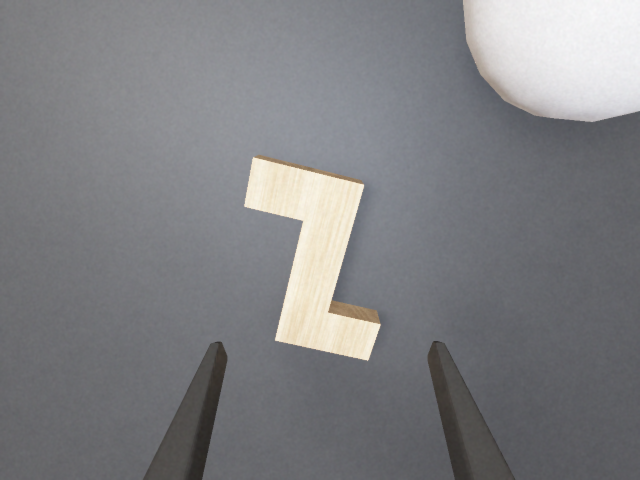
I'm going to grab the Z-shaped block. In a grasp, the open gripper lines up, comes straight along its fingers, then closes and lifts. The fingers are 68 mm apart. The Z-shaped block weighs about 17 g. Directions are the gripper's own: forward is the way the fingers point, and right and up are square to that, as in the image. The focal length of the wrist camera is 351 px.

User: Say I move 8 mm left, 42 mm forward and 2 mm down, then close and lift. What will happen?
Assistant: It's held firmly, and lifts cleanly.

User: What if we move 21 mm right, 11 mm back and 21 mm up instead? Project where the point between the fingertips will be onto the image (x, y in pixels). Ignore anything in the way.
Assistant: (405, 347)

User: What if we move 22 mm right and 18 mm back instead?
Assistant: (401, 405)
